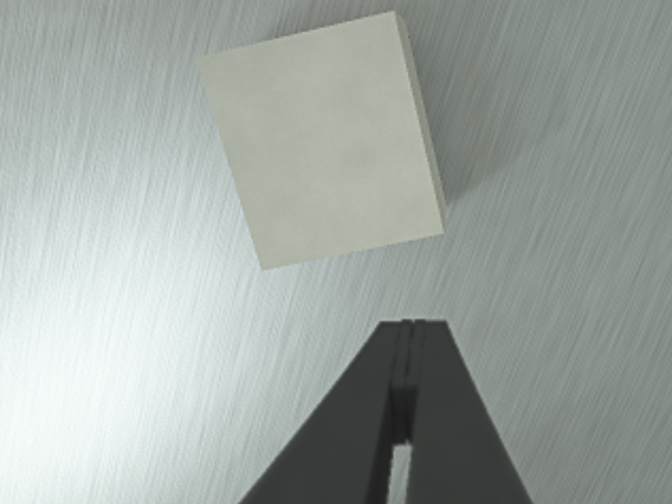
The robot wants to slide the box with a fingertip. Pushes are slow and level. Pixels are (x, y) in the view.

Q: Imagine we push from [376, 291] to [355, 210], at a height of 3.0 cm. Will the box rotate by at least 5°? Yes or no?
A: No
